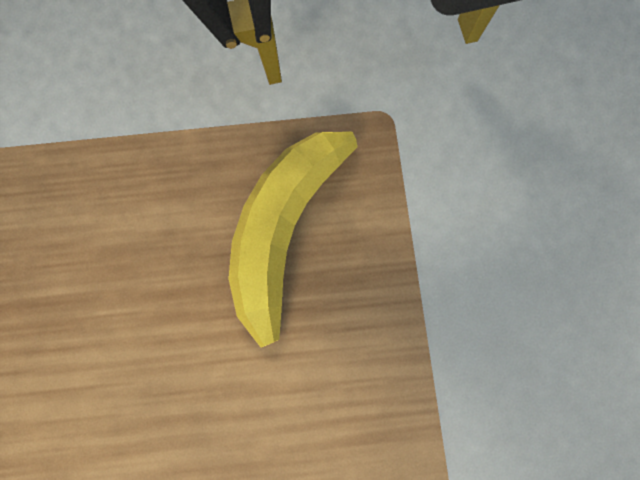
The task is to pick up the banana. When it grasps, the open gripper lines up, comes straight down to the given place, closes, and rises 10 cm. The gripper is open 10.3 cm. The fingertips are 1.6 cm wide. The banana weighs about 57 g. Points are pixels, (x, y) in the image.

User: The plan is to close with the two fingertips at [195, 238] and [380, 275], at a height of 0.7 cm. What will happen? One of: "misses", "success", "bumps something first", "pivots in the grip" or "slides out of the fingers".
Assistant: success
